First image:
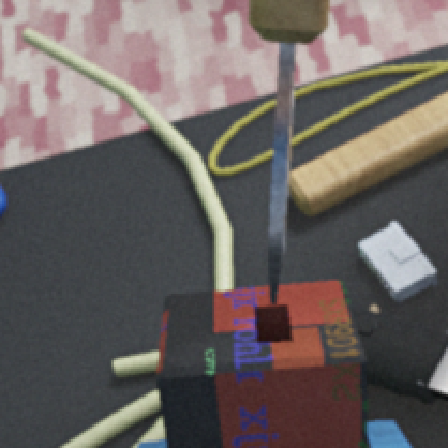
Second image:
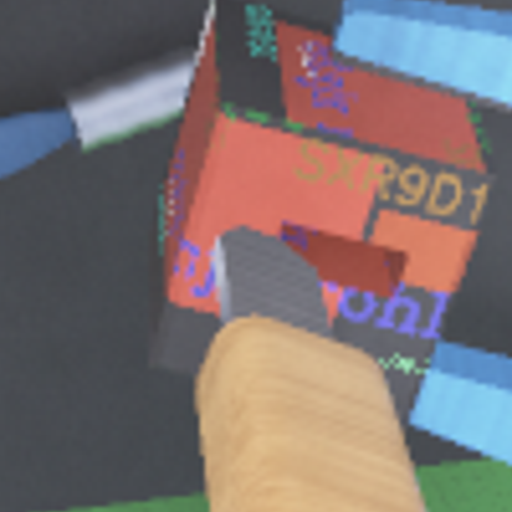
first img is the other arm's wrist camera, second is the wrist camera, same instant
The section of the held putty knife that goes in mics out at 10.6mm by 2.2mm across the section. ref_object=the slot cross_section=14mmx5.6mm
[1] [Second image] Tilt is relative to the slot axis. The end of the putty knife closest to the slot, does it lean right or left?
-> It leans left.

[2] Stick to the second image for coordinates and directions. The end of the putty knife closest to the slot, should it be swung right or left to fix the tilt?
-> It should be swung right.

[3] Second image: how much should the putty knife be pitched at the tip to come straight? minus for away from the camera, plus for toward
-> +6°

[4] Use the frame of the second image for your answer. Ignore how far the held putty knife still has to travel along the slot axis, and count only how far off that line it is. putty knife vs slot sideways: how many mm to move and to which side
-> 8.0 mm, right

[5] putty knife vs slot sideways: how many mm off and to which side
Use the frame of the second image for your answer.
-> 8.0 mm, left

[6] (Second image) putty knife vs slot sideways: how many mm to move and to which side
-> 8.0 mm, right

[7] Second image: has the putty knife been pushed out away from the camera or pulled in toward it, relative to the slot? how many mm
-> pulled in toward the camera, 4.0 mm

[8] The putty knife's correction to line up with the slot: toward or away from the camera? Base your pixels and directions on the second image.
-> Away

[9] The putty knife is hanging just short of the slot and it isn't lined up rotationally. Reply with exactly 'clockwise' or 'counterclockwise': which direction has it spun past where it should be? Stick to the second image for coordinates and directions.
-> clockwise

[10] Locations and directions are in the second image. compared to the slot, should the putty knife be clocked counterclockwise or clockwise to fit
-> counterclockwise

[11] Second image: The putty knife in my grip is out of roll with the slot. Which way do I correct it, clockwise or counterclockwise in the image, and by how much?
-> Counterclockwise, by 6°.
